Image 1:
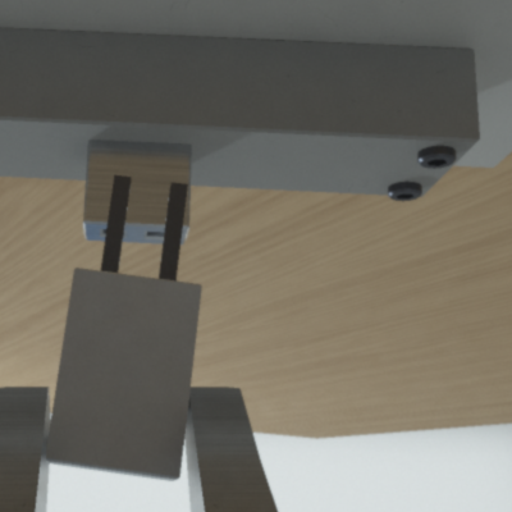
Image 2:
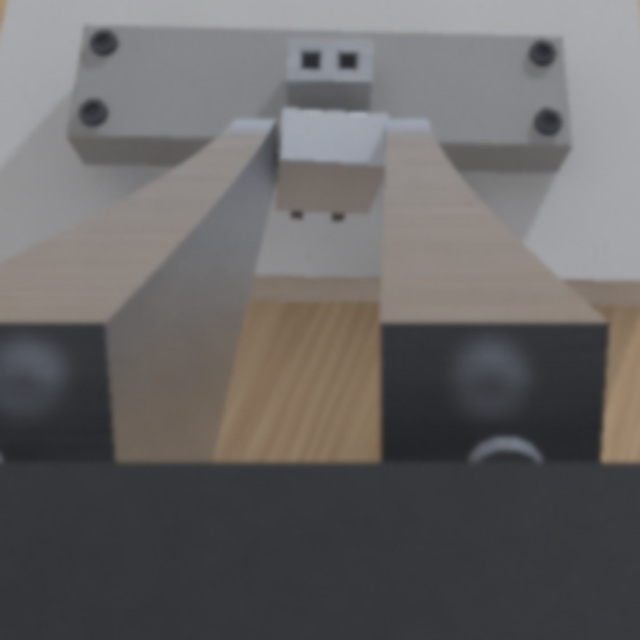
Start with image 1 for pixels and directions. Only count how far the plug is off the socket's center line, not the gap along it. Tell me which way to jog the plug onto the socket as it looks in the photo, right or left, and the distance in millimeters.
Left, 2 millimeters
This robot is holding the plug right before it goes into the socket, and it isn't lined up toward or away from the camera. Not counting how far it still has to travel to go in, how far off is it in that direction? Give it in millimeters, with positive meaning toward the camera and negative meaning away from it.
+35 mm
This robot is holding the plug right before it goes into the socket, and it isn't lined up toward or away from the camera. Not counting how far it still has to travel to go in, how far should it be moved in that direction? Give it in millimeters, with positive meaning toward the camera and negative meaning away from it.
-35 mm
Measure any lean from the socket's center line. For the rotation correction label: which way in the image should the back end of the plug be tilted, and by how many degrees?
Right, 5°
